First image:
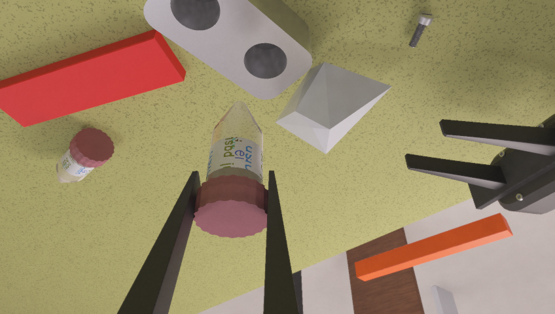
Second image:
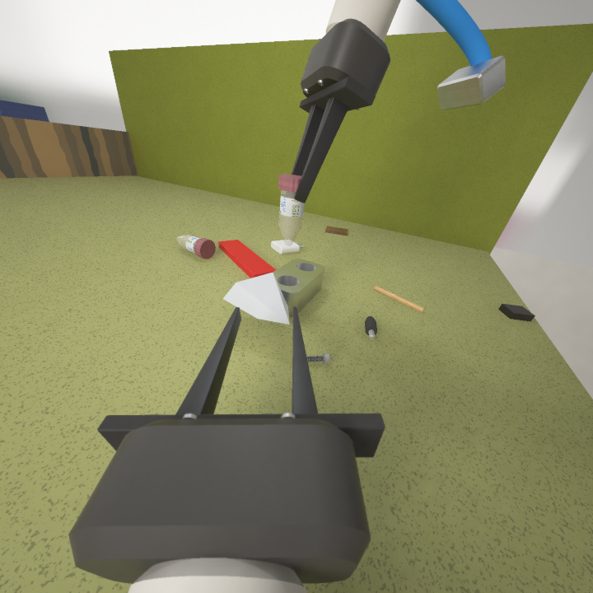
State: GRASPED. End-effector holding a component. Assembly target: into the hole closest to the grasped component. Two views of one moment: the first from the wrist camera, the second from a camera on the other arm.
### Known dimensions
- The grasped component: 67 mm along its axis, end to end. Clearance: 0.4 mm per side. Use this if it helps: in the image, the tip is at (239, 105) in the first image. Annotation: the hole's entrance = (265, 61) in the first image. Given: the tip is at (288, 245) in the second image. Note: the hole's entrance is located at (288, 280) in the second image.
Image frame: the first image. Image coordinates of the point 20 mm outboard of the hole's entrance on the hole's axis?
(264, 84)
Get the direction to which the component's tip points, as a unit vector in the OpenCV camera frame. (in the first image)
[-0.02, -0.77, 0.64]
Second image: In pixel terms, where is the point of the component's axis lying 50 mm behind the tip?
(293, 196)
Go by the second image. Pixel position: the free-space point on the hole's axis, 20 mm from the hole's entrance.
(289, 264)
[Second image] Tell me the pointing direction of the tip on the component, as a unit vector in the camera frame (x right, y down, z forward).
[-0.11, 0.84, 0.53]
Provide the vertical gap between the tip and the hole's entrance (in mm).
37.0 mm
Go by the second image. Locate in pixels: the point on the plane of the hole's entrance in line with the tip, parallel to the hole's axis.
(285, 275)
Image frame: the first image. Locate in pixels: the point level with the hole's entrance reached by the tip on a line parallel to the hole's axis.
(243, 61)
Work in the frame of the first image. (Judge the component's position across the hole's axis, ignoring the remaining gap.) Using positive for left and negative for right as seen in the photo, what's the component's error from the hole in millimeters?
+12.6 mm
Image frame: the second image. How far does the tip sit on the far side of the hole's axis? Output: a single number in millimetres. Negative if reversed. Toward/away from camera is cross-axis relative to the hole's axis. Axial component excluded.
+12.2
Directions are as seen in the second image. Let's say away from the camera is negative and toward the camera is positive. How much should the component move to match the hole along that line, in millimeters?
+12.2 mm
